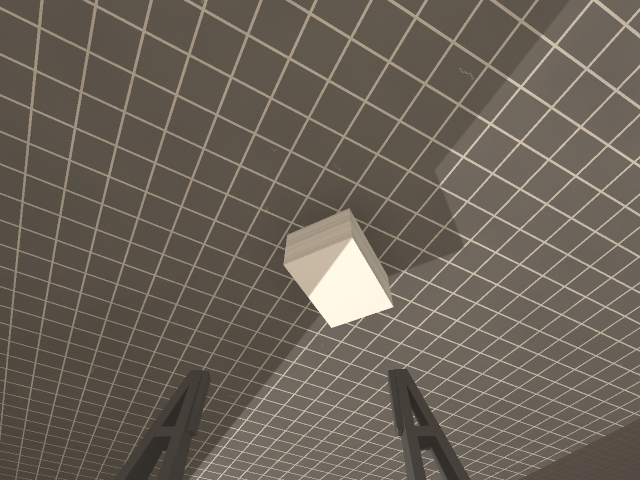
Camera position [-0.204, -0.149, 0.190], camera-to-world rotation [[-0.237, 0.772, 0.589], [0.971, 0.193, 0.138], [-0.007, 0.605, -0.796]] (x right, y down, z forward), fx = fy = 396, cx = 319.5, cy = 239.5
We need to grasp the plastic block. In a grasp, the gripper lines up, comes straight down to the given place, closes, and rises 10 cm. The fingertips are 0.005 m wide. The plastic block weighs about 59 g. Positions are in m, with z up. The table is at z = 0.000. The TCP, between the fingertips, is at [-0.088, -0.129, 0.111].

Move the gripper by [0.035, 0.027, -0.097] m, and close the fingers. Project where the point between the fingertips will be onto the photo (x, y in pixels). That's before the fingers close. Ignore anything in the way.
[339, 270]

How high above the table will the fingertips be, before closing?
0.014 m

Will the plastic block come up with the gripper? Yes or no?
Yes
